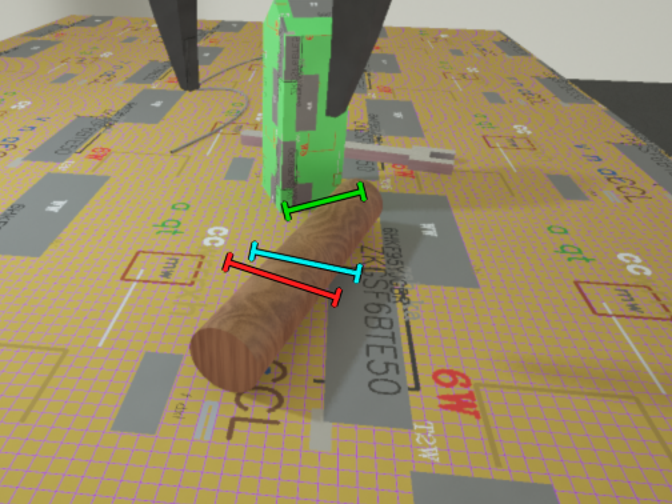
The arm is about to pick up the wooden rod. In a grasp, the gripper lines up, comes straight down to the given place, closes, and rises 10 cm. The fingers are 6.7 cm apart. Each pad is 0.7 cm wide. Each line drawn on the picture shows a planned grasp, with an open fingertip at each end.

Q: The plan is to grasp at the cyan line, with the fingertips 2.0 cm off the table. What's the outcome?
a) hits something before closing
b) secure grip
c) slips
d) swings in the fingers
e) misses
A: b
